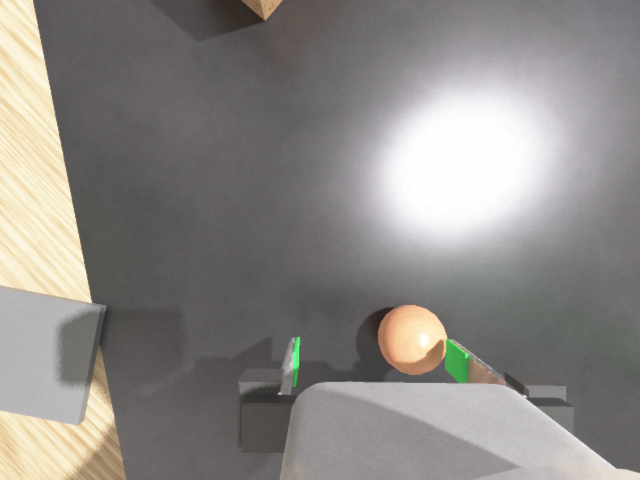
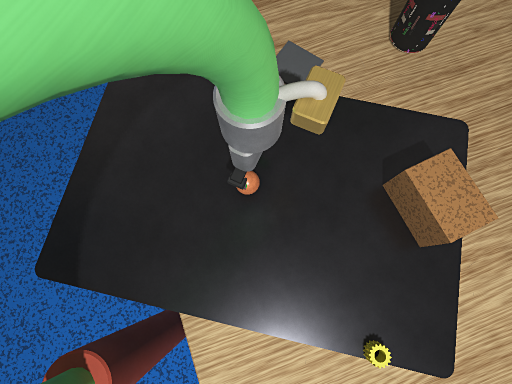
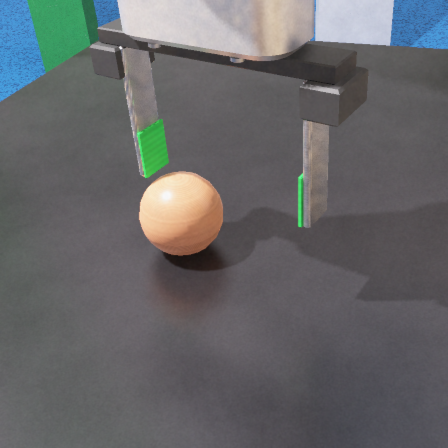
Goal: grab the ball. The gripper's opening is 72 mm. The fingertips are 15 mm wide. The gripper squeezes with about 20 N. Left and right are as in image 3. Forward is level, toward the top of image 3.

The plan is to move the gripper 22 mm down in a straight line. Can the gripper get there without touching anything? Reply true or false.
false
